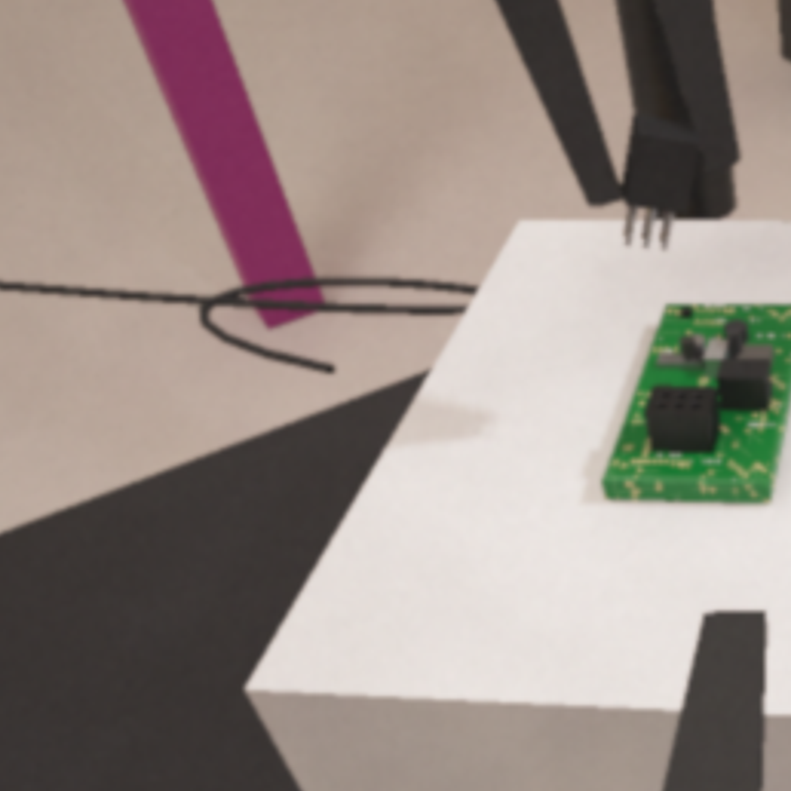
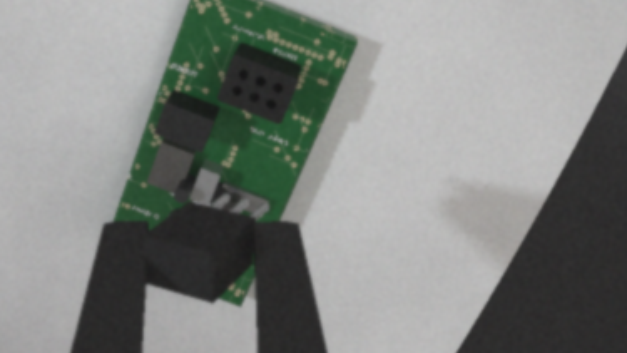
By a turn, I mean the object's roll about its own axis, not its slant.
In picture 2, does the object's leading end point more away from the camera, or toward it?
Away

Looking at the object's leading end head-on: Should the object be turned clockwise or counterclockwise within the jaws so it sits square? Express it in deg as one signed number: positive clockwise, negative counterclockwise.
3
